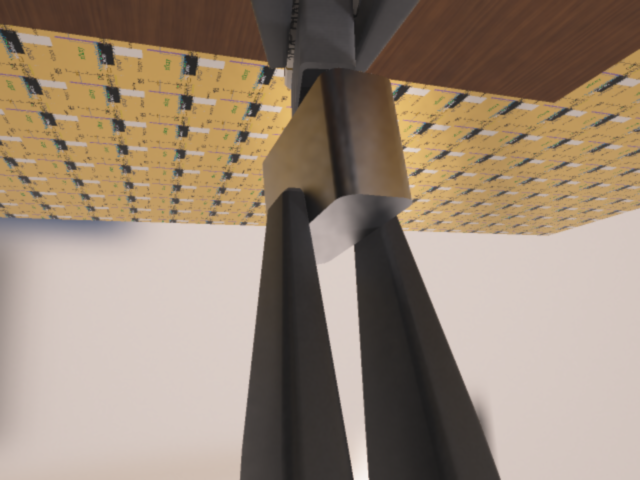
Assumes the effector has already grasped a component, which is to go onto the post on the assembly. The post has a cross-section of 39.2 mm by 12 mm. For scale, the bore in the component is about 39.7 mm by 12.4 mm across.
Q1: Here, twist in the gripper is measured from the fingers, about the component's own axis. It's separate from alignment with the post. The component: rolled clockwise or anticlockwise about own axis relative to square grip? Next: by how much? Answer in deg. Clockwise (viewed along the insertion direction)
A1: 0 degrees
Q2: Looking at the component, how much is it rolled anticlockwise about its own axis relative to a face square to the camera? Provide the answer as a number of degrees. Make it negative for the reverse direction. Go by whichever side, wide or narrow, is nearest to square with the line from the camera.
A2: -28
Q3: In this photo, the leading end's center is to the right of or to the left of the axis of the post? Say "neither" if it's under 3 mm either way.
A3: neither
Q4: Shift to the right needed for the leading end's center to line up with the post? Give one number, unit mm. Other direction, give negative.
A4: 0.1
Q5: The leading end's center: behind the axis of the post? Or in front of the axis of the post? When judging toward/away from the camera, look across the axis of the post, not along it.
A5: in front
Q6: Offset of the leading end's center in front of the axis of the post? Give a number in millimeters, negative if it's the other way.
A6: 5.6
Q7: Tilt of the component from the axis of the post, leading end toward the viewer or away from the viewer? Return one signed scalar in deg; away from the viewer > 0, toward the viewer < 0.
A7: 5
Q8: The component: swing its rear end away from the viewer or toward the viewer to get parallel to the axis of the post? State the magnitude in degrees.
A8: away, 5 degrees
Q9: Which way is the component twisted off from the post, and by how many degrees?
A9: Clockwise, 18°
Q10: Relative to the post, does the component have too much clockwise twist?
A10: Yes.
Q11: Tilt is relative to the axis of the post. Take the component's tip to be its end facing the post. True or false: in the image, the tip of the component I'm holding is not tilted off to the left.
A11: False
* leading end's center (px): (318, 128)
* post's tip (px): (319, 108)
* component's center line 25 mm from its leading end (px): (330, 228)
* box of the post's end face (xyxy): [291, 61, 357, 141]
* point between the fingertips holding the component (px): (329, 199)
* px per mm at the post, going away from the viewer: 1.9
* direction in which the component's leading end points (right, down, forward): [-0.11, -0.94, 0.31]
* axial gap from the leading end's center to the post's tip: 8.3 mm
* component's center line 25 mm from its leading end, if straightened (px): (320, 232)
